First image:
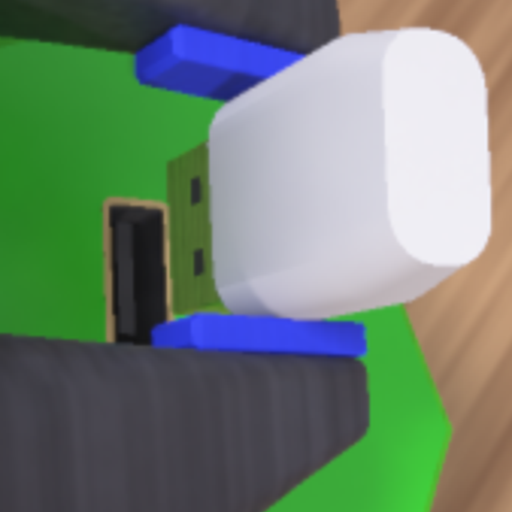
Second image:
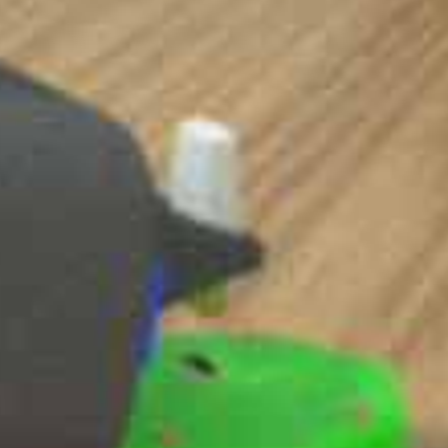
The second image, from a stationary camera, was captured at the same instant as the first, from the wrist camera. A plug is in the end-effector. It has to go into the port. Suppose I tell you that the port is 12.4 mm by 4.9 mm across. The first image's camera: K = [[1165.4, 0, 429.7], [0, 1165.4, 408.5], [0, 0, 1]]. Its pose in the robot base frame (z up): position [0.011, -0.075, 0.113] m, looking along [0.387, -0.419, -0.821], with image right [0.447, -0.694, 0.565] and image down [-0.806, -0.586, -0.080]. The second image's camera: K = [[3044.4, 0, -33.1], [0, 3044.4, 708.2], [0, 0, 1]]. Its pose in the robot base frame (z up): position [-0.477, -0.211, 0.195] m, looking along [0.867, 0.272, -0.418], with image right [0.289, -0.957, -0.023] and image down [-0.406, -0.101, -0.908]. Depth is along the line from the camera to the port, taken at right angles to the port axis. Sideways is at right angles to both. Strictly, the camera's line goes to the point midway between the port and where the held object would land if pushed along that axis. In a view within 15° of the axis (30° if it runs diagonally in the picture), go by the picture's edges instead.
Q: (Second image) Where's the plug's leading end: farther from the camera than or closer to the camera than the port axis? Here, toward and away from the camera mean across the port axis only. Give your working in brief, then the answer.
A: The second image: tip at [200, 308], port at [199, 364]
The first image: tip at [194, 240], port at [139, 277]
Let g be the gap along the axis, d the offset away from the second image's camera, and s the offset to the right in the second image
s ≈ 0.2 mm
In the second image it looks 10.1 mm out along the axis: 0.95 g + 0.31 d = 10.1
In the first image it looks -0.7 mm across the axis (down is positive): -0.63 d + 0.78 s = -0.7
Solving: g = 10.2 mm, d = 1.4 mm
So: Farther
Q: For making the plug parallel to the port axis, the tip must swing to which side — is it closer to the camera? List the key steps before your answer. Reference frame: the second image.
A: If it were straight, the plug would be seen about 73° from end-on
It's seen about 70° from end-on
Its tail end leans 73 - 70 = 3° closer to the camera, so its tip points farther from the camera
So: Yes
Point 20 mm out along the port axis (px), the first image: [239, 228]
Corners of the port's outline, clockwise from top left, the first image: [108, 203], [163, 208], [168, 349], [113, 348]
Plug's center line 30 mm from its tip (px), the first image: [405, 160]
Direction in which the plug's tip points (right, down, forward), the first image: [-0.57, 0.03, 0.82]
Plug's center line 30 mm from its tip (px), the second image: [206, 149]
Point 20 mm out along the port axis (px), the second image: [200, 258]
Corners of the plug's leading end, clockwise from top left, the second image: [176, 299], [198, 296], [225, 317], [203, 320]
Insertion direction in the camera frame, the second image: [0.02, 0.91, 0.42]
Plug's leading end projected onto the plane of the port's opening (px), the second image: [200, 361]
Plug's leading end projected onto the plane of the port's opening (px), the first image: [147, 263]
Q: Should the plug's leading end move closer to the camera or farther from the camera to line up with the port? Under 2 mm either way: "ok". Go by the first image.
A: ok
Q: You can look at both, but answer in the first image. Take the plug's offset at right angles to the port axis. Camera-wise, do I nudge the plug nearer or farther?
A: nearer
